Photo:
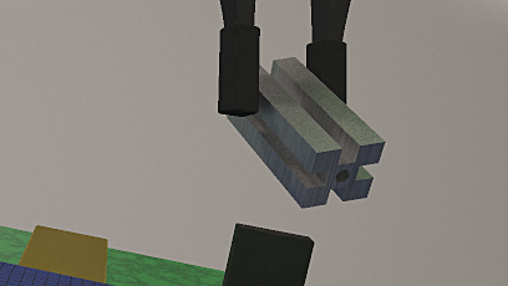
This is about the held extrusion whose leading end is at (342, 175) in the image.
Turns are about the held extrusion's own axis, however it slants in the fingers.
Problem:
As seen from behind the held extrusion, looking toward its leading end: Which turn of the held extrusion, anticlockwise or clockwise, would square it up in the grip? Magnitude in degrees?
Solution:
anticlockwise, 18°
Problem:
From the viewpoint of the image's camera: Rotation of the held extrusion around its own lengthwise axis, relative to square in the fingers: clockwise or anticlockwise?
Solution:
anticlockwise
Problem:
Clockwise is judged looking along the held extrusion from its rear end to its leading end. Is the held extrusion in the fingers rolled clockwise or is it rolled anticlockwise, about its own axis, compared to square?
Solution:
clockwise
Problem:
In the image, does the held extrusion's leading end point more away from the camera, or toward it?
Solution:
toward
